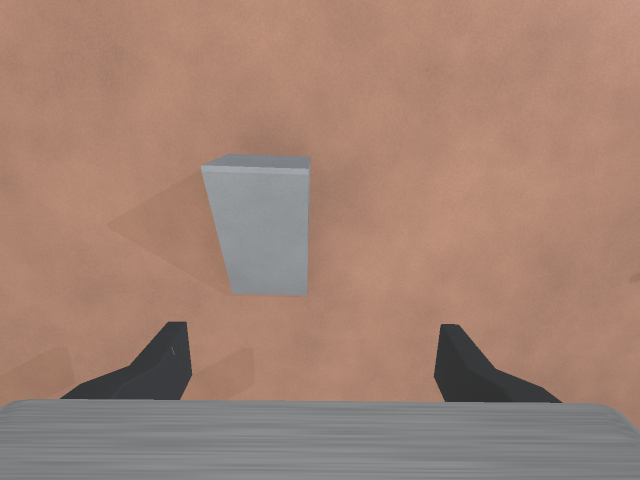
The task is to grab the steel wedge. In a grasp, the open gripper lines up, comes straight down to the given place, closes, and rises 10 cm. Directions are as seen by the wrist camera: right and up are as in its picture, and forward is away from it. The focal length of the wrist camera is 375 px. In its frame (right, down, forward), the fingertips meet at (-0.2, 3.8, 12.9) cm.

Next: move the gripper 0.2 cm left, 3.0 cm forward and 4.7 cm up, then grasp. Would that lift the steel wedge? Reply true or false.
true

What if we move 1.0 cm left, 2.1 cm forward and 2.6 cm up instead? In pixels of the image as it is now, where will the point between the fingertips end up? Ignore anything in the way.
(290, 269)

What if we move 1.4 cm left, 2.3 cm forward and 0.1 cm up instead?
(279, 331)
